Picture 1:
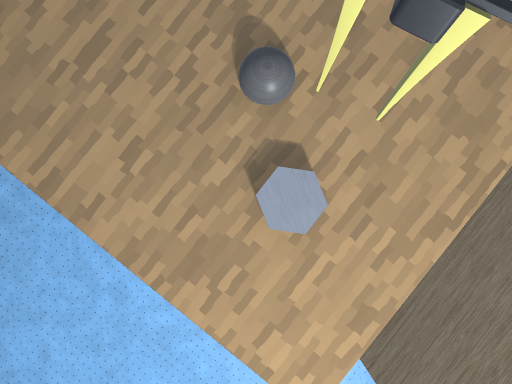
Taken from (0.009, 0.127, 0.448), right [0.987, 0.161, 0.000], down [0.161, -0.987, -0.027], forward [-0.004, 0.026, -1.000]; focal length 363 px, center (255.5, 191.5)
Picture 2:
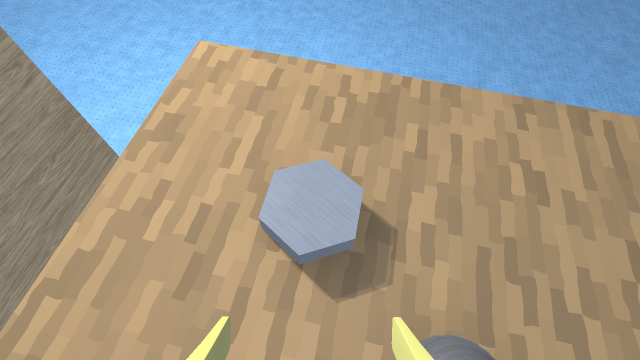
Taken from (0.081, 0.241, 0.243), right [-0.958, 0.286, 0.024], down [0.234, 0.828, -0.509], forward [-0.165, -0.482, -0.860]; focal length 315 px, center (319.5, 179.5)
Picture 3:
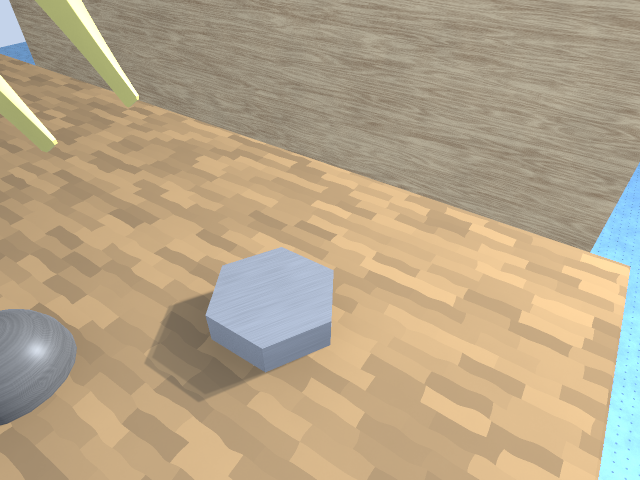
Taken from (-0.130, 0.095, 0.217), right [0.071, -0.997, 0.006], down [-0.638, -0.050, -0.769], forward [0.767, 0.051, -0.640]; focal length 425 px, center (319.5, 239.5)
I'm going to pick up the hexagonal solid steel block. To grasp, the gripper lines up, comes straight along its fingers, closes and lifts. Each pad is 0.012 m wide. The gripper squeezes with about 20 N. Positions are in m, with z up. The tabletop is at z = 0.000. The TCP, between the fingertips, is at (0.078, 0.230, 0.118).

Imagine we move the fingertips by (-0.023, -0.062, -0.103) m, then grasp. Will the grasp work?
No

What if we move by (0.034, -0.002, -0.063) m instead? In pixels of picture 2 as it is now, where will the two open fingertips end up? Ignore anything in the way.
(190, 358) and (303, 358)

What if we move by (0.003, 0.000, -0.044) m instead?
(244, 341) and (365, 342)
